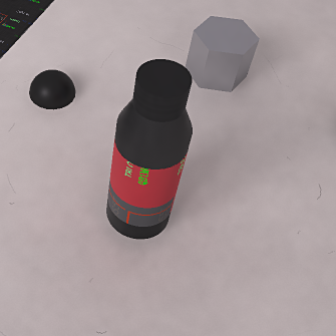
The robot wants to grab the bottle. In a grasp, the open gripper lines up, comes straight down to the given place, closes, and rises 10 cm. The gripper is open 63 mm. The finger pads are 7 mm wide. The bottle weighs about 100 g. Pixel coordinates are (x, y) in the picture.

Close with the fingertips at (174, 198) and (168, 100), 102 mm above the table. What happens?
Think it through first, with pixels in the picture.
Way in: a finger hits the bottle at (168, 73).
Answer: A finger hits the bottle on the way in.
